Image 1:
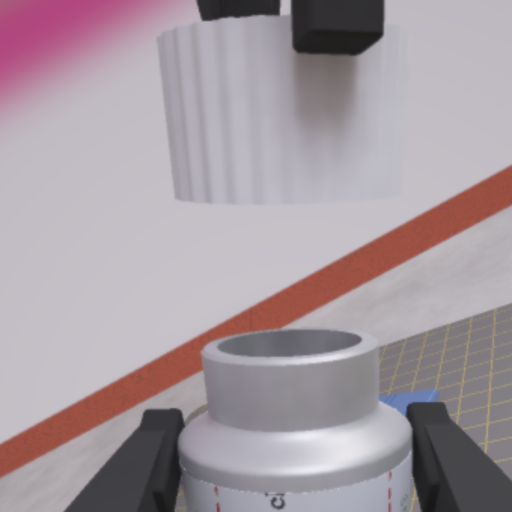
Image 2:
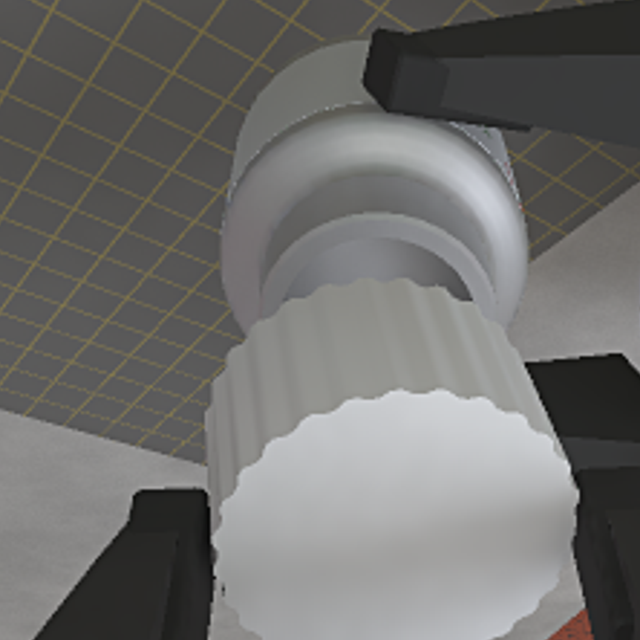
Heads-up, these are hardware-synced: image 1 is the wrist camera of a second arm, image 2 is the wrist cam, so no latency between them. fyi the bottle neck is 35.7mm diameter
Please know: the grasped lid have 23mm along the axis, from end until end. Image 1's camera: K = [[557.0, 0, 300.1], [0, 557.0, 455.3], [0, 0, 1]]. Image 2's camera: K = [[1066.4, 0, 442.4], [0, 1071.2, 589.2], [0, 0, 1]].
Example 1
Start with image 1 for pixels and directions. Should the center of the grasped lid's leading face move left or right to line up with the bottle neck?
left
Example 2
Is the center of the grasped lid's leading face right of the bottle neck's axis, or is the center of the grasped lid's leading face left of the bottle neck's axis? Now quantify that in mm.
right, 1 mm
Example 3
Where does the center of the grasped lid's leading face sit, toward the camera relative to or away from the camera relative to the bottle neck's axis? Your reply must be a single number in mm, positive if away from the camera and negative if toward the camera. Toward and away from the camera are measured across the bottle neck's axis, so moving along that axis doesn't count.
2
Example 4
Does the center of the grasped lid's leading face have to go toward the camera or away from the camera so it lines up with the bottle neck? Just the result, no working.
toward
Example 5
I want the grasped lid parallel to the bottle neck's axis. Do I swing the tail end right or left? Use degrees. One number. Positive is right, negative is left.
-2
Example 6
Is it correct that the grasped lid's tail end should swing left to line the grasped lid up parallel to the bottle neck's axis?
yes
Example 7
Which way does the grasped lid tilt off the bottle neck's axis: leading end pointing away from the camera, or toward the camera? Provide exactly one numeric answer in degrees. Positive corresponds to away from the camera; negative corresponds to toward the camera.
7
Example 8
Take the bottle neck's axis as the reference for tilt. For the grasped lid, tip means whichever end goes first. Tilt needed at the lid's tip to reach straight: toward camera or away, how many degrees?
Toward, 7°
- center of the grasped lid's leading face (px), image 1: (288, 194)
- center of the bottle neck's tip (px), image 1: (289, 341)
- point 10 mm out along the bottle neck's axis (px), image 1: (286, 290)
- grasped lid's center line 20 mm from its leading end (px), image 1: (285, 65)
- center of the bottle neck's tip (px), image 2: (378, 331)
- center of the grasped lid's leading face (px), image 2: (371, 428)
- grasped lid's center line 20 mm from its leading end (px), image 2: (396, 529)
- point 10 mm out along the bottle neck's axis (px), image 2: (380, 368)
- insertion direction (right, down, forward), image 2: [-0.07, -0.69, 0.72]
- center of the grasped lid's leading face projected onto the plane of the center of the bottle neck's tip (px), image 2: (368, 320)
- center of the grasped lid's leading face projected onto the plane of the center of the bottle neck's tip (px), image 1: (296, 339)
